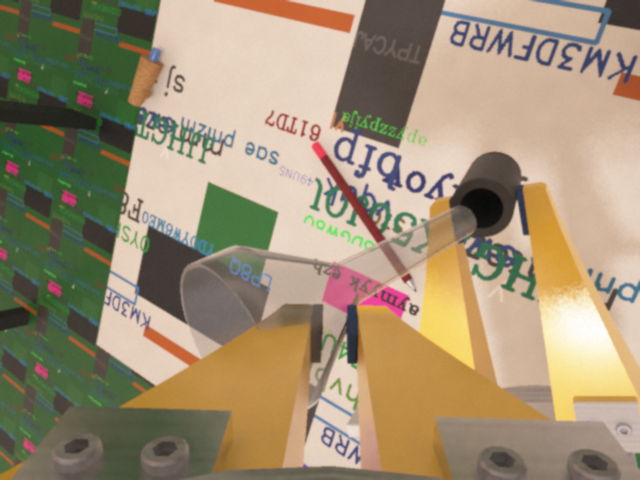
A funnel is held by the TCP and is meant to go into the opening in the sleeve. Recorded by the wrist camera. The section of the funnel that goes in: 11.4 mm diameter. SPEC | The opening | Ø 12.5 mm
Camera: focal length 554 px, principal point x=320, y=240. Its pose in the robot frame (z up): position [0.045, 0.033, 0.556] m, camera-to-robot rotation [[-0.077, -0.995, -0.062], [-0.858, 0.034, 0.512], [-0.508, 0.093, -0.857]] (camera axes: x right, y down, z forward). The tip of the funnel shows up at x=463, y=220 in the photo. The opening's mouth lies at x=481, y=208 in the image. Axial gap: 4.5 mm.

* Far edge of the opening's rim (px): x=473, y=226
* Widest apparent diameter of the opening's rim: 44 px
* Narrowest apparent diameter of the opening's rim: 40 px
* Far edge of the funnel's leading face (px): x=459, y=232
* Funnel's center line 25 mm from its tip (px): x=405, y=251
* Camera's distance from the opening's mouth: 17.0 cm
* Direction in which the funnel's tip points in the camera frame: [0.76, -0.36, 0.54]
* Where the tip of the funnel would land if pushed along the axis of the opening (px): x=465, y=215
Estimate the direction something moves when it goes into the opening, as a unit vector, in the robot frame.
[0.26, 0.11, -0.96]
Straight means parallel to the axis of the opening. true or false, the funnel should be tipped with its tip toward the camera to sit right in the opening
false
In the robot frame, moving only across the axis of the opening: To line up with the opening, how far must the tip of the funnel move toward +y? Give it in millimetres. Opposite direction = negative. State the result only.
-5
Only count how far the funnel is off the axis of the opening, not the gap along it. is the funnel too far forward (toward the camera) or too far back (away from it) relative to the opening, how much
too far back, 4 mm
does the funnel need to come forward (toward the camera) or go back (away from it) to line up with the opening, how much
forward, 4 mm
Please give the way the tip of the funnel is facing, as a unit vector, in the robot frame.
[0.26, -0.39, -0.88]
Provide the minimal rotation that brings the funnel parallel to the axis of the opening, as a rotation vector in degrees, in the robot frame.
[28, 1, 8]
